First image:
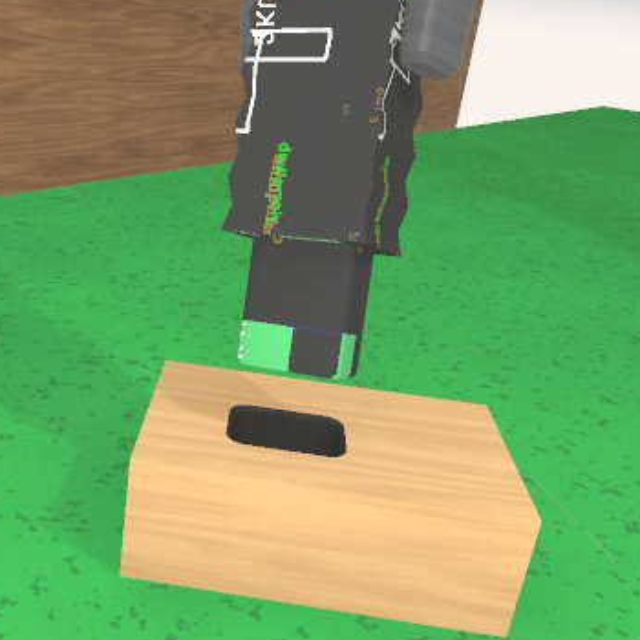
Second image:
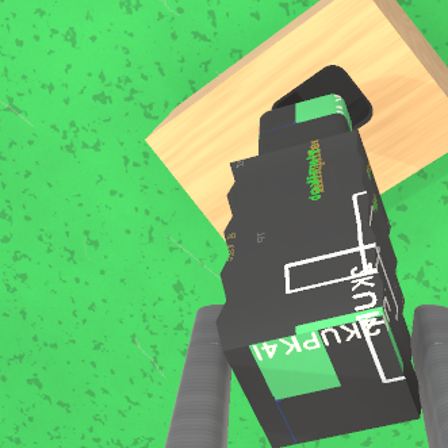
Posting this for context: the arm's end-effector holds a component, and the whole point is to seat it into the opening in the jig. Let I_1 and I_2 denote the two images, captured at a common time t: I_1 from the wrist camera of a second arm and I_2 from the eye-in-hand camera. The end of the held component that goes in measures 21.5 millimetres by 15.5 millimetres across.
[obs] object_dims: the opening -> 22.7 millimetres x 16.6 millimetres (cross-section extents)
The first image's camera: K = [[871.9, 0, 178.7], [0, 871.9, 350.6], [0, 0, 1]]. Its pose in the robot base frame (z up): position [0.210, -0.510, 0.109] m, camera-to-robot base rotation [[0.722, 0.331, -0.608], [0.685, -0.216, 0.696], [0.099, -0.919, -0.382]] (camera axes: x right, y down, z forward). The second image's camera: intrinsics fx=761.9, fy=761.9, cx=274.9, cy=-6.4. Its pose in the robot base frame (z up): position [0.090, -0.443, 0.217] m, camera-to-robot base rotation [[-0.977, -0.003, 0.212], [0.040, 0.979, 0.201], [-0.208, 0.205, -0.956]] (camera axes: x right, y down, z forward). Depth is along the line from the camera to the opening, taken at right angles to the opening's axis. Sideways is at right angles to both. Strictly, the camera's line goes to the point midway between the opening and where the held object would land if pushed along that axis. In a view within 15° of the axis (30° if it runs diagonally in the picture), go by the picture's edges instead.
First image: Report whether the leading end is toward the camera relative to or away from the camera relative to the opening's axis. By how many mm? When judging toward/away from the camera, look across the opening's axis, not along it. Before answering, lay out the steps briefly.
The first image: leading end at (296, 370), opening at (286, 429)
The second image: leading end at (307, 126), opening at (321, 111)
Let g be the gap along the axis, d the offset away from the first image's camera, and s the offset to the right in the first image
s ≈ 0.1 mm
In the first image it looks 12.1 mm out along the axis: 0.89 g + 0.45 d = 12.1
In the second image it looks -1.7 mm across the axis (right is positive): 0.83 d - 0.56 s = -1.7
Solving: g = 14.6 mm, d = -2.0 mm
So: toward, 2.0 mm

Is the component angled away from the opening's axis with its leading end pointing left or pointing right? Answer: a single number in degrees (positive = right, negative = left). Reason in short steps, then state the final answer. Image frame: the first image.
Leading end at (296, 370)
50 mm back along its center line: (331, 119)
If it were straight, that would be at (338, 115)
The difference has a component of 7.0 px left
At about 5.37 px/mm, that's 7.0 / 5.37 = 1.3 mm
Its back end leans asin(1.3 / 50) = 1° that way, so its leading end points right
So: +1

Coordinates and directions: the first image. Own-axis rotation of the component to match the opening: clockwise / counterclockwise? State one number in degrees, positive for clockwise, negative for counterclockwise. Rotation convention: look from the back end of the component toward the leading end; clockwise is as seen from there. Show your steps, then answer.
Across its leading end, its midline runs from (249, 362) to (345, 378)
Matched to the opening, that would run from (246, 363) to (347, 376)
So it's rolled about 22° clockwise
So: -22

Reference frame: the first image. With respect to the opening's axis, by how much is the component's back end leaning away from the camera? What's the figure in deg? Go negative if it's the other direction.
+18

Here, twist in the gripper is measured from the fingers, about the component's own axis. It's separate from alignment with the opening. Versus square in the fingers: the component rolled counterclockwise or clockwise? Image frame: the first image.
counterclockwise
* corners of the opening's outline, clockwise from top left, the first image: (235, 404), (338, 419), (342, 456), (230, 440)
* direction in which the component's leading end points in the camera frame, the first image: [-0.13, 0.99, 0.07]
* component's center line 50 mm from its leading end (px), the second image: (317, 283)
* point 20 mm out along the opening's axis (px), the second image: (308, 141)
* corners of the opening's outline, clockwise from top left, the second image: (269, 110), (335, 63), (374, 113), (307, 158)
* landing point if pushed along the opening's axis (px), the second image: (316, 106)
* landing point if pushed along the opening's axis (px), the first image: (286, 433)

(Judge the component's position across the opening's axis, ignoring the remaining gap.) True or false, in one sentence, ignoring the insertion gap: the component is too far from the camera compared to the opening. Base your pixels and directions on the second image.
False, it is not too far from the camera.

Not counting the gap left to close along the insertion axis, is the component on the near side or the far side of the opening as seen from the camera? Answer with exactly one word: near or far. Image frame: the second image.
near
